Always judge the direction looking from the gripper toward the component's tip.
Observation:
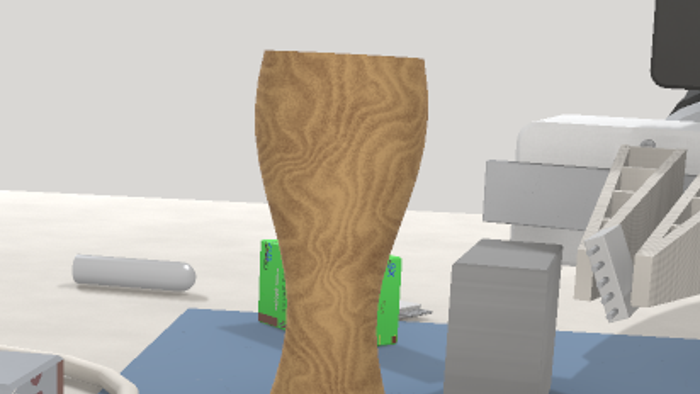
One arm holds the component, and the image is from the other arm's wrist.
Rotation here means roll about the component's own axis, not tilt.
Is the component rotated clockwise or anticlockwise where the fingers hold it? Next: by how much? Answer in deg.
22 degrees clockwise
